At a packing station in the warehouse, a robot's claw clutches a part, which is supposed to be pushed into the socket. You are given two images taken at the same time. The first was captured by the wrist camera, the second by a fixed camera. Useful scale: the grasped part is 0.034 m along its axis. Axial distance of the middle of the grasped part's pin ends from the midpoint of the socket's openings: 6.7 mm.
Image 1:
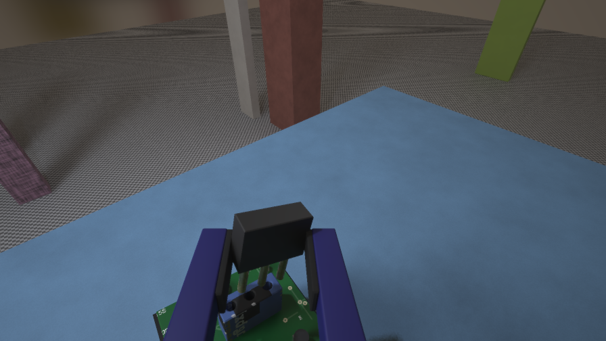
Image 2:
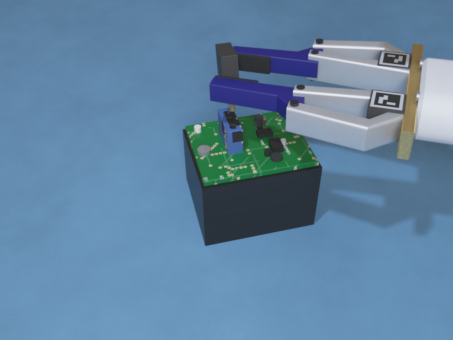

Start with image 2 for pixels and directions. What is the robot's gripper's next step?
Tilt the part's rear end 3° to the right and 10° nearer to the camera, pivoting on its tip. Turn it 5° anticlockwise, as seen from its rear end. Move the part 0.7 mm to the left and 4.6 mm nearer to the camera. Then push it straight in.
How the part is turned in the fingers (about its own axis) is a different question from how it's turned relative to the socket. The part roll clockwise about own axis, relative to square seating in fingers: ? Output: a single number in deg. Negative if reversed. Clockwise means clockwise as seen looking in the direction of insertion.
-27
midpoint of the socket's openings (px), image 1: [249, 294]
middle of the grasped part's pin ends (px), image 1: [261, 283]
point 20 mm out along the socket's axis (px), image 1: [247, 263]
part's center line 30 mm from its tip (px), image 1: [273, 223]
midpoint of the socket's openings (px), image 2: [229, 119]
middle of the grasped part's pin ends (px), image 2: [230, 105]
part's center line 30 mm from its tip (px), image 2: [226, 55]
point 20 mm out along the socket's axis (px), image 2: [228, 89]
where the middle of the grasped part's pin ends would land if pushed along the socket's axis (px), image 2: [230, 114]
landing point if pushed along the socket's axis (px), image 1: [261, 292]
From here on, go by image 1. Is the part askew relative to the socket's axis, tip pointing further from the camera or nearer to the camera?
nearer
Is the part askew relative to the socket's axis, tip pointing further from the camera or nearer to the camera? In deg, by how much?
nearer, 5°
